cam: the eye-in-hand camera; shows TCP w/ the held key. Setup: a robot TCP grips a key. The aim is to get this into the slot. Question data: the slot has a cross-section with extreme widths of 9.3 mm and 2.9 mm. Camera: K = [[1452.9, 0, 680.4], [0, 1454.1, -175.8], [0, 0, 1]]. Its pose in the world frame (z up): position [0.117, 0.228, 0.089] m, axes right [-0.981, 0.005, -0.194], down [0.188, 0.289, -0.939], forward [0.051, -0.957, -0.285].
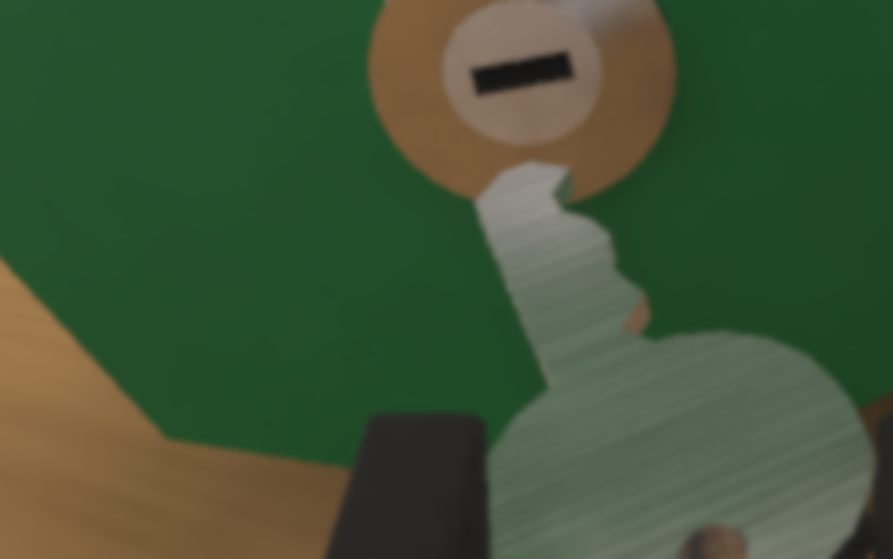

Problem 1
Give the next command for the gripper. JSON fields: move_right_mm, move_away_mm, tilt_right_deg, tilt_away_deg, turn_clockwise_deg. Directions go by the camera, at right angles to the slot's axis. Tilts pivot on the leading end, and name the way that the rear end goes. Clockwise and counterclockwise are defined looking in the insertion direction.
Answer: {"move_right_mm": -1.6, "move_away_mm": -3.6, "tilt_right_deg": -19, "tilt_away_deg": 6, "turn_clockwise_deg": 0}

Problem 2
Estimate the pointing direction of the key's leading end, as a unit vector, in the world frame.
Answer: [0.33, -0.94, 0.04]

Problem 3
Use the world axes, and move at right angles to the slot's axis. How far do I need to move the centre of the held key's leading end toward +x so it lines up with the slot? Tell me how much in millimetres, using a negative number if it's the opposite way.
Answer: 0.0

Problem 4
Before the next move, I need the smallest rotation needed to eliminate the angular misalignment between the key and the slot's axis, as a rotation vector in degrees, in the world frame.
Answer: [3, 0, -19]

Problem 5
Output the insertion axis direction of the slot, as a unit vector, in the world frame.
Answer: [0.00, -1.00, 0.00]

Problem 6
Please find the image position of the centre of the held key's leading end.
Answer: (519, 178)

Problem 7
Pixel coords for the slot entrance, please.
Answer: (522, 73)

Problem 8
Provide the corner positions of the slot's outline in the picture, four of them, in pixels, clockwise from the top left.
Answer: (469, 68), (568, 49), (575, 78), (476, 96)

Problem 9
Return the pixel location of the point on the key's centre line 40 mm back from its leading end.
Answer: (677, 495)

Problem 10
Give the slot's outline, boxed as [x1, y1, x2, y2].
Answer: [469, 49, 575, 96]

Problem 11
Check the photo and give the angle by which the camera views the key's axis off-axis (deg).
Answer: 31 degrees

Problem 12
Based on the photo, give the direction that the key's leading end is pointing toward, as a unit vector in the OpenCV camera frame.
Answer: [-0.34, -0.25, 0.91]

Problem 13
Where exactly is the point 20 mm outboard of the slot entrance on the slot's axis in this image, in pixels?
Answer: (497, 189)

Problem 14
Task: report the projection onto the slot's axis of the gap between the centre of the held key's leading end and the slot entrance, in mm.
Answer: 11.8 mm

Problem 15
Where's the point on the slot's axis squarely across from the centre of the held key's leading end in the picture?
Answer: (508, 137)

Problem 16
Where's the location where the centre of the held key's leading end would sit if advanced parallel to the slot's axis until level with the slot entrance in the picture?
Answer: (532, 111)
